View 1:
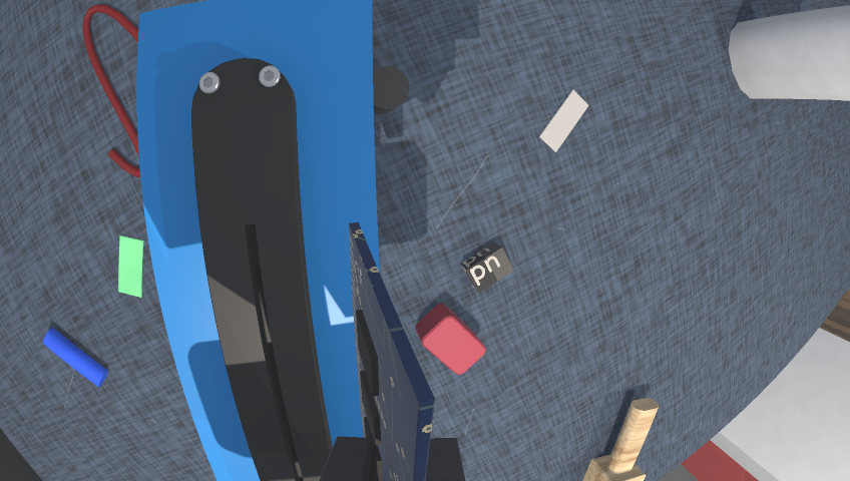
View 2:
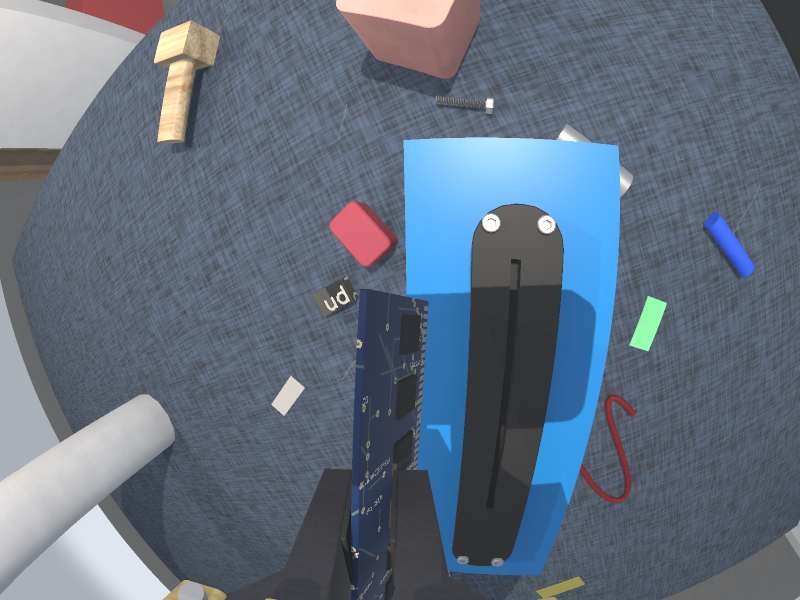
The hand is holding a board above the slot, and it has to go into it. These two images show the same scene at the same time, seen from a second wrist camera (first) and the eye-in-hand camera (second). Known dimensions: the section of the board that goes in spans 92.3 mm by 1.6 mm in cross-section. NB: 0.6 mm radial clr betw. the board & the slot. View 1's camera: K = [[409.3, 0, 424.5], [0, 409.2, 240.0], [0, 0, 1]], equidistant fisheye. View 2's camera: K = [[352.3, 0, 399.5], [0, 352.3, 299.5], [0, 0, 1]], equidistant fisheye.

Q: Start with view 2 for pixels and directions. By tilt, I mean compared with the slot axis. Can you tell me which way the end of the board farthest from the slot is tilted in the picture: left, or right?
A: Left
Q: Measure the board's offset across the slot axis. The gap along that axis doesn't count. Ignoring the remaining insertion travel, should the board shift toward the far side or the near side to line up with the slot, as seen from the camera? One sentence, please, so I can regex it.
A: It should shift toward the near side.
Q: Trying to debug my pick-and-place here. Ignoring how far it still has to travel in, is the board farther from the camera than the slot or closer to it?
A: Farther
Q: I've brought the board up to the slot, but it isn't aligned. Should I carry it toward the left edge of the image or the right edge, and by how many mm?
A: The right edge, 25 mm
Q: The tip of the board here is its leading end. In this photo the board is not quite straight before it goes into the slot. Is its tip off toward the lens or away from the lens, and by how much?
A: Away from the lens, 16°
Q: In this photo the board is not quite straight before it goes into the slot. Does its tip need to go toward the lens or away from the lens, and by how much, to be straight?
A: Toward the lens, 16°
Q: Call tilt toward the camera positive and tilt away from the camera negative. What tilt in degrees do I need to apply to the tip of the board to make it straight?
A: +16°
